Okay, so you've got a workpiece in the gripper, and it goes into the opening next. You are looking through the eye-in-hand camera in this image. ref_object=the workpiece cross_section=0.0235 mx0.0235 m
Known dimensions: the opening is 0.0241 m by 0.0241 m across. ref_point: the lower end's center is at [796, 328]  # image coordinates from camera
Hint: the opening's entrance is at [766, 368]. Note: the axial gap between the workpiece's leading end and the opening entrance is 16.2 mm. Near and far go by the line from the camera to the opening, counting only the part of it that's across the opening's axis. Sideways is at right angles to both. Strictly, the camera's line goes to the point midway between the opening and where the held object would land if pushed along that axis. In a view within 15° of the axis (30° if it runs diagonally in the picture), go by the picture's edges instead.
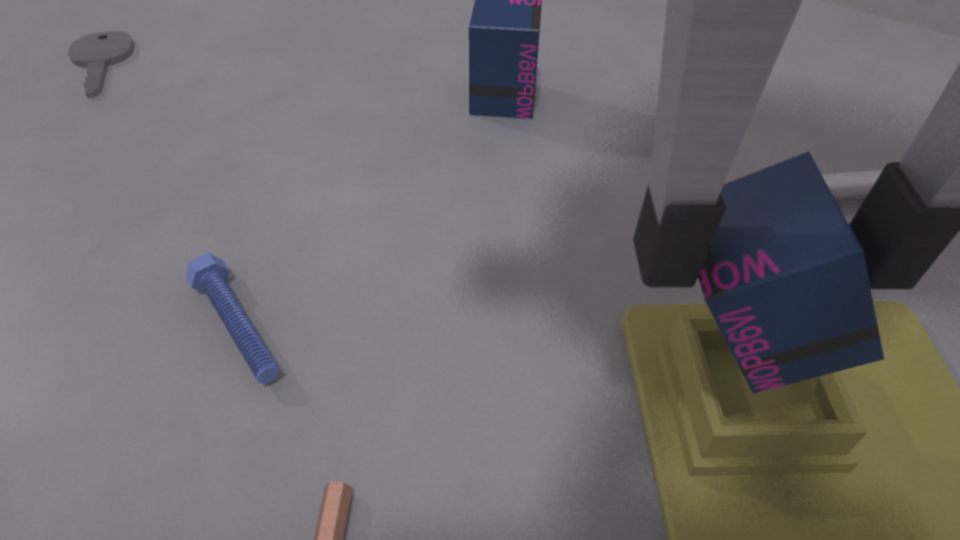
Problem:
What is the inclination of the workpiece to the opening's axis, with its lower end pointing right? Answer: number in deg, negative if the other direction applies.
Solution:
23

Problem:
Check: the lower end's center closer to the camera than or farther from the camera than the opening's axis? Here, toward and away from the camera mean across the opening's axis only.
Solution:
Closer

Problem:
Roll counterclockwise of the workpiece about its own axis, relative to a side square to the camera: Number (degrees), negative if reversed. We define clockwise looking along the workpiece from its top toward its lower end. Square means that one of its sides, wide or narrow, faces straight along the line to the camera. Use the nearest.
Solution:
2

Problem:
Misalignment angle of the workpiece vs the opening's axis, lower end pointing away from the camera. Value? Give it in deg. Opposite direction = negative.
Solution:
21

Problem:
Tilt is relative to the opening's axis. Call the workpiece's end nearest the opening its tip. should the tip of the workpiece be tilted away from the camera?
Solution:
no

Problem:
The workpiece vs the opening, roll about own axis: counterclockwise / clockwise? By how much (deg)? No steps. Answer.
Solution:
1° clockwise

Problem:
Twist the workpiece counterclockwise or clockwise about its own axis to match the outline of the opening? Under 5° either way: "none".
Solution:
none

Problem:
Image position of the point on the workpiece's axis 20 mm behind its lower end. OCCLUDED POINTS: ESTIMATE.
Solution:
[776, 272]

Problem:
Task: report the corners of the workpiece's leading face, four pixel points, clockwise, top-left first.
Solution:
[726, 302], [835, 267], [880, 359], [755, 392]

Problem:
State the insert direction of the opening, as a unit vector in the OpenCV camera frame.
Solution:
[-0.01, 0.67, 0.75]

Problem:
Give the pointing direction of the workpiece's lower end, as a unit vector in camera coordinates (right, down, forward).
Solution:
[0.50, 0.56, 0.66]

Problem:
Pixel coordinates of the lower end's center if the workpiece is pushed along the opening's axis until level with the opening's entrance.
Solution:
[768, 372]

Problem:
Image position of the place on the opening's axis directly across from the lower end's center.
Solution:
[793, 323]

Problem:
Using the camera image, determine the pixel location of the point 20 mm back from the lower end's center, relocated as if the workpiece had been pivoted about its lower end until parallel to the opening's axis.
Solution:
[838, 260]

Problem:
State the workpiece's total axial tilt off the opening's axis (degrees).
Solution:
31
